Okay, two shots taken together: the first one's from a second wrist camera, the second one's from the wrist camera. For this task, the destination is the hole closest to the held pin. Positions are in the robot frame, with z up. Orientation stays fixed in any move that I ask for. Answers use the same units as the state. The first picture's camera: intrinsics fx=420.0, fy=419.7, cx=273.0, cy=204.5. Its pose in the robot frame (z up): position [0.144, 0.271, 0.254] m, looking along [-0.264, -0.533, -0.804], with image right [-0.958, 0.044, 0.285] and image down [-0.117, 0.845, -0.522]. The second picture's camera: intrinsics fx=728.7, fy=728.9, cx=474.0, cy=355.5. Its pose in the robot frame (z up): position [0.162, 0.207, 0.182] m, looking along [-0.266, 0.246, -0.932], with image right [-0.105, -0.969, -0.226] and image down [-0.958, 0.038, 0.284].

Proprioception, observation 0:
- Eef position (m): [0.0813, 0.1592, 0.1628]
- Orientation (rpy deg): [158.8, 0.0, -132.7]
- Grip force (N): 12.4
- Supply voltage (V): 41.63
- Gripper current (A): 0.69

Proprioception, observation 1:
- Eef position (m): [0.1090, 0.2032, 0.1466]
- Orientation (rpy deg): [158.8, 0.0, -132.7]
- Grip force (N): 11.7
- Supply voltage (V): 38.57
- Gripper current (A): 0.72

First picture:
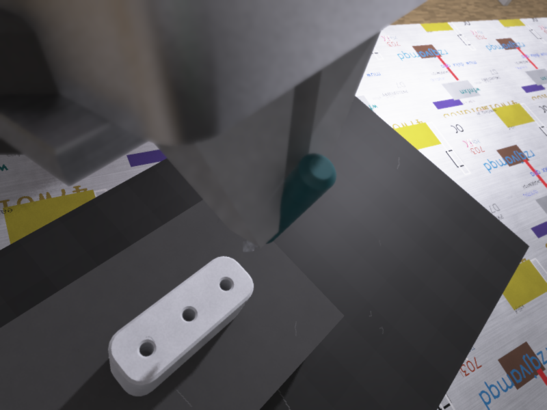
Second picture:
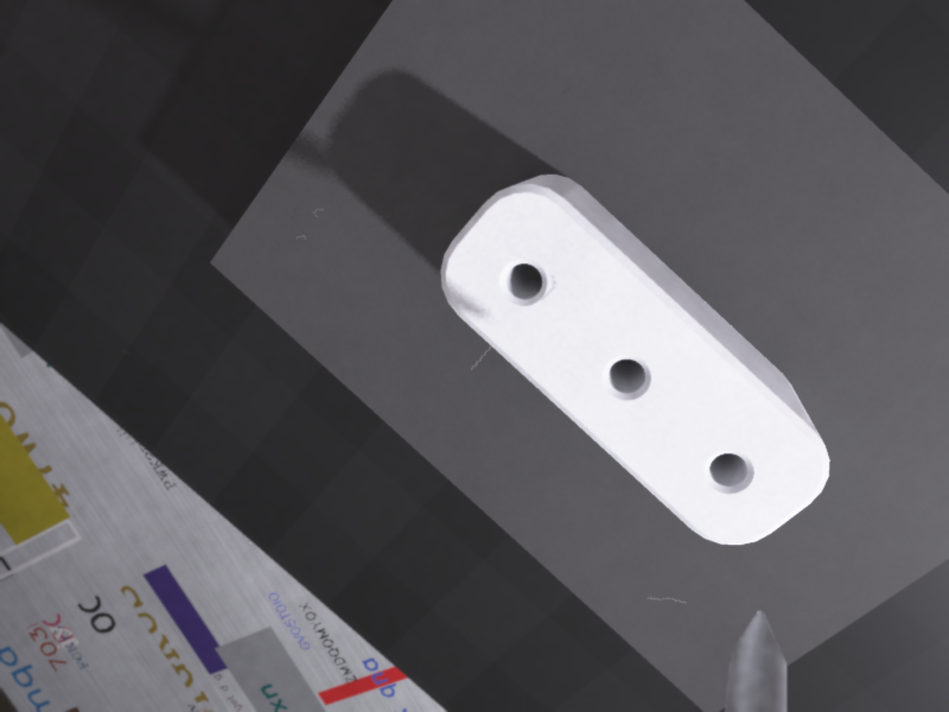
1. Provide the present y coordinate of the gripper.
0.2032 m

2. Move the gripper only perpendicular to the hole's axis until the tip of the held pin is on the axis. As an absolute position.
[0.1091, 0.2031, 0.1466]

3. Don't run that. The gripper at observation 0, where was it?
[0.0813, 0.1592, 0.1628]
